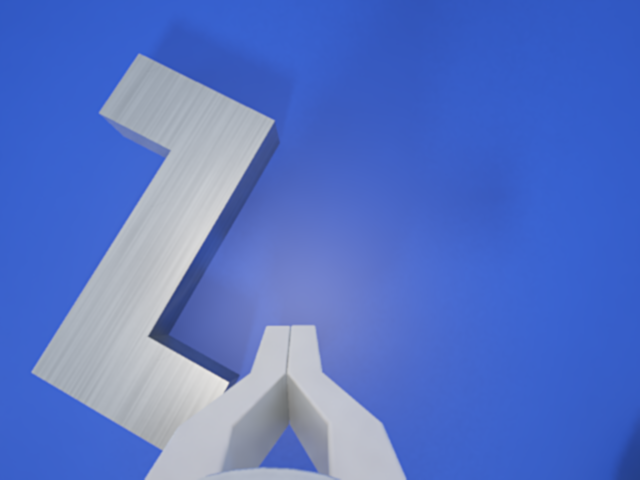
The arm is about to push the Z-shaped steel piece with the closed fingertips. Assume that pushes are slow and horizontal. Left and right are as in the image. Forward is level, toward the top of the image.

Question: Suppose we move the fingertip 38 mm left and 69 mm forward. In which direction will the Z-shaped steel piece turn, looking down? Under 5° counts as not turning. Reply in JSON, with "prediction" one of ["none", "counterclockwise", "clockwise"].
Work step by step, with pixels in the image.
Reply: The push goes from (291, 351) to (188, 152).
In the image, it goes mostly up.
The center of mass is at (169, 244).
The push's line passes right of the center of mass.
Pushing up, right of the center of mass, turns it counterclockwise.
Answer: {"prediction": "counterclockwise"}
